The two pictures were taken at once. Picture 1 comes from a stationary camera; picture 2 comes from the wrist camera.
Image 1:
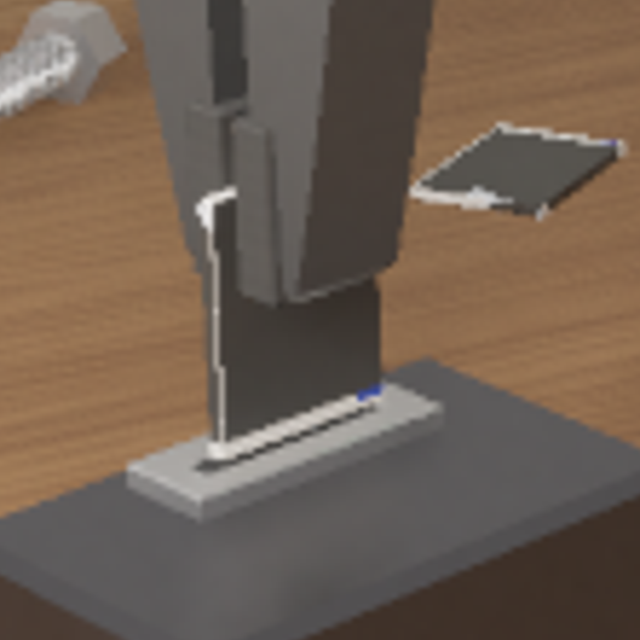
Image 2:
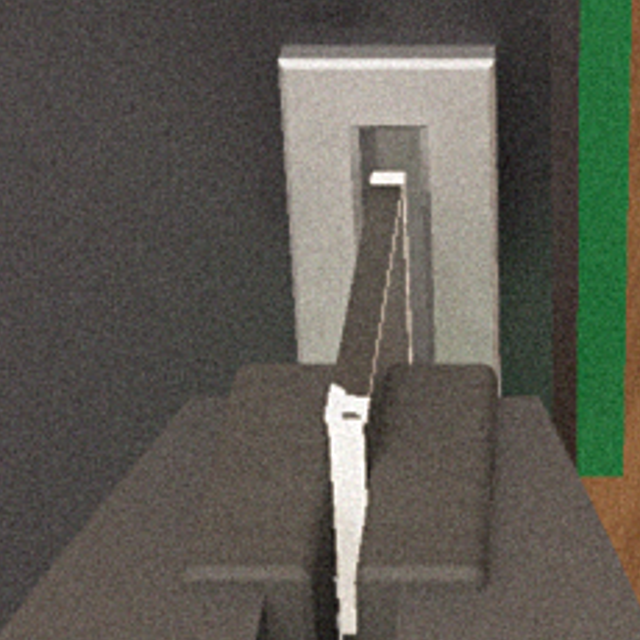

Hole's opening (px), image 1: (287, 433)
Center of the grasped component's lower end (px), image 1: (298, 428)
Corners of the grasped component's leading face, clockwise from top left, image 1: (211, 456), (372, 395), (383, 400), (222, 461)
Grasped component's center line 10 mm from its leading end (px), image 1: (295, 350)
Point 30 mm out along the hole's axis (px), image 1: (276, 195)
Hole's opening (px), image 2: (395, 307)
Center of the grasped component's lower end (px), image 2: (395, 329)
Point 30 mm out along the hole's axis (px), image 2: (359, 556)
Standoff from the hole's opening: 0 mm
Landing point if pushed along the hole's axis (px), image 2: (395, 328)
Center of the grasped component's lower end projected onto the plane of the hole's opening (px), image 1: (298, 429)

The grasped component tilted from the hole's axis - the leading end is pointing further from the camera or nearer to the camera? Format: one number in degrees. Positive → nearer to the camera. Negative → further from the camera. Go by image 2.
0

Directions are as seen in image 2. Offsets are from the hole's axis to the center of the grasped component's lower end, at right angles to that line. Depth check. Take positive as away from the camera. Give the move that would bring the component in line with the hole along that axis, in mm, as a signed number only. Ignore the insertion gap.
-2

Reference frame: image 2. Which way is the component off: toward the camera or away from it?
Away from the camera, 2 mm.
